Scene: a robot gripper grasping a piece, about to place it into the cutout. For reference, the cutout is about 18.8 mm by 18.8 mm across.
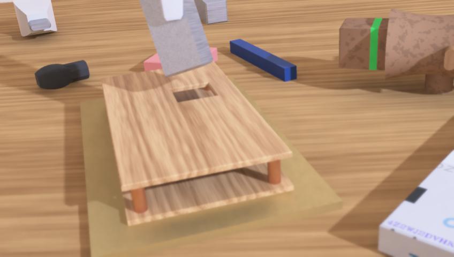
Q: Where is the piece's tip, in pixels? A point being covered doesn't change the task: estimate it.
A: (190, 69)
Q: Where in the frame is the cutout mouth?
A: (193, 91)
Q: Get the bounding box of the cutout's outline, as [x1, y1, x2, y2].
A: [170, 82, 217, 101]
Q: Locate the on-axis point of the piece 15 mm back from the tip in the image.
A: (180, 38)
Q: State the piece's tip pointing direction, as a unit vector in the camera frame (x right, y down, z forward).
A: [0.31, 0.94, 0.15]
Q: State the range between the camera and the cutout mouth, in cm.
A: 26.1 cm
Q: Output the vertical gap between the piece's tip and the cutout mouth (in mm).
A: 12.2
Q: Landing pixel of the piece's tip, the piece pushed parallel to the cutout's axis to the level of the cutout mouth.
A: (193, 94)
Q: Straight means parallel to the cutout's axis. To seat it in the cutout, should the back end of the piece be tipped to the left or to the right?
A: right
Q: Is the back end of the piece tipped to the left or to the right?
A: left
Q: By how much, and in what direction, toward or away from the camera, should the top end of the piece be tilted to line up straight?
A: 17° toward the camera
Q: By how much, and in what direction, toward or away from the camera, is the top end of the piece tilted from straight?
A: 17° away from the camera
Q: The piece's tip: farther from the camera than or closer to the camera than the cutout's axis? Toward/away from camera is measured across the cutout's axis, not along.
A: closer
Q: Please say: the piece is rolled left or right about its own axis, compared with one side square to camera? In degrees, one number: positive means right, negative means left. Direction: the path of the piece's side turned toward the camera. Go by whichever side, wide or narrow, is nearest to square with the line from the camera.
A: -19
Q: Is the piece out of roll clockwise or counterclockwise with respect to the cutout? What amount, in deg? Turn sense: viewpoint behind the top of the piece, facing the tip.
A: 27° clockwise
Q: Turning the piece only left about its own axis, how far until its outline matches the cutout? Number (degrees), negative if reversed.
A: -27
